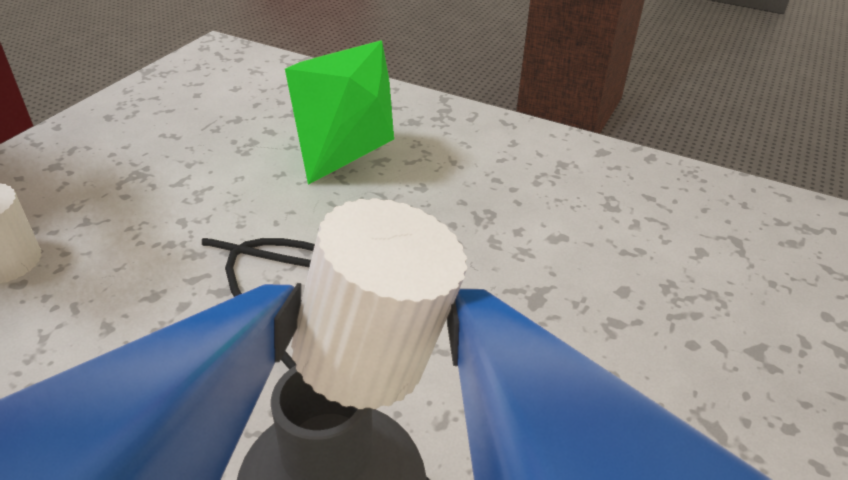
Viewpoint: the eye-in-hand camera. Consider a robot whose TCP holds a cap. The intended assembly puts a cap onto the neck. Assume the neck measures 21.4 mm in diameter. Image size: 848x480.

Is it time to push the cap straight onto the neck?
Not yet. Tilt the cap's tail end 15° left, pivoting on its leading end. Shift the cap 8.5 mm left and 1.6 mm away from the camera. Then slide it straight on.
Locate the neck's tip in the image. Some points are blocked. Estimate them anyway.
[321, 395]
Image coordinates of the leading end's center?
[358, 353]
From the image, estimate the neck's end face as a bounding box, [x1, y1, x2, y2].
[272, 358, 368, 436]
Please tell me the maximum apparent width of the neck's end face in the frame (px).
97 px
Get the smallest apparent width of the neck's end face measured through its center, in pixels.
77 px
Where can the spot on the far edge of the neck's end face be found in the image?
[318, 358]
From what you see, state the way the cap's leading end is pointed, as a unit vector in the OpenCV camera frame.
[-0.27, 0.75, 0.60]
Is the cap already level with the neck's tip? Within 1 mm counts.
No
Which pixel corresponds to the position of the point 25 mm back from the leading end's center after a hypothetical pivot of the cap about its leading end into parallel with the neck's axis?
[353, 260]
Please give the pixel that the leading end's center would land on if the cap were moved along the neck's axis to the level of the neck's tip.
[361, 396]
